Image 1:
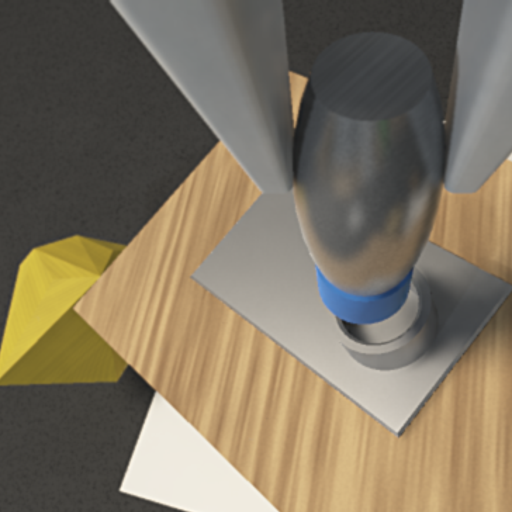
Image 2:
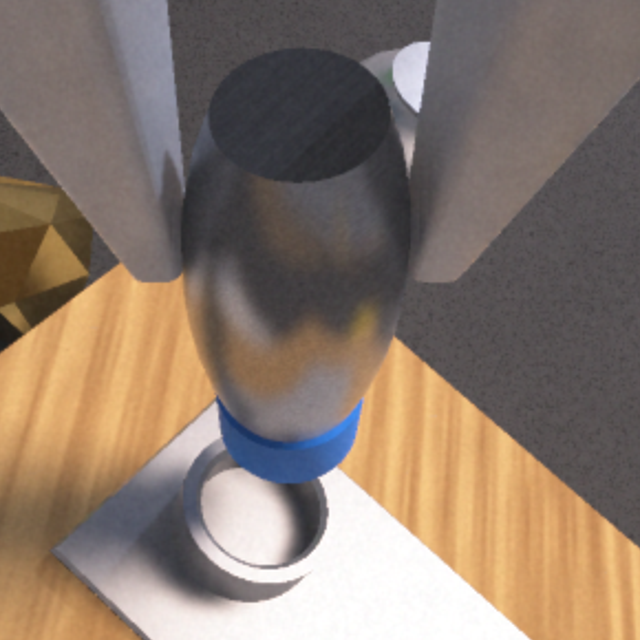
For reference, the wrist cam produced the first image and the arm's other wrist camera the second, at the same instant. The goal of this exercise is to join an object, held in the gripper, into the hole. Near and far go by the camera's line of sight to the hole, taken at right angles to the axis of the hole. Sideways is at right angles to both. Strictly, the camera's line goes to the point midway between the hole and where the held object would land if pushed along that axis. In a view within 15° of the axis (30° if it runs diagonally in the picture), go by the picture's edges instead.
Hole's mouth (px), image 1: (377, 304)
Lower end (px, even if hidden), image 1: (363, 284)
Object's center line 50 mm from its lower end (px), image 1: (369, 105)
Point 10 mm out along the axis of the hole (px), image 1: (367, 285)
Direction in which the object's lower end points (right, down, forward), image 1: [0.06, 0.40, 0.92]
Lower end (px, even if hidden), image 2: (288, 424)
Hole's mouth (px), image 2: (263, 503)
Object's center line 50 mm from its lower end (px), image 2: (297, 157)
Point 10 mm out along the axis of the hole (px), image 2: (280, 479)
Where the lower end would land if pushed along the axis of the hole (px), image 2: (254, 476)
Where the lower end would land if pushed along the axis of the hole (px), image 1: (383, 320)
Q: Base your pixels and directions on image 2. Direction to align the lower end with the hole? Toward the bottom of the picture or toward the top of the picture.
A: Down
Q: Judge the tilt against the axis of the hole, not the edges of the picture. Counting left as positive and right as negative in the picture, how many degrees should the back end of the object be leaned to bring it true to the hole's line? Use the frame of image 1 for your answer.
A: 14°
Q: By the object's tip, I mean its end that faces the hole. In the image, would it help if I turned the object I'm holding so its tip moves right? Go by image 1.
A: Yes
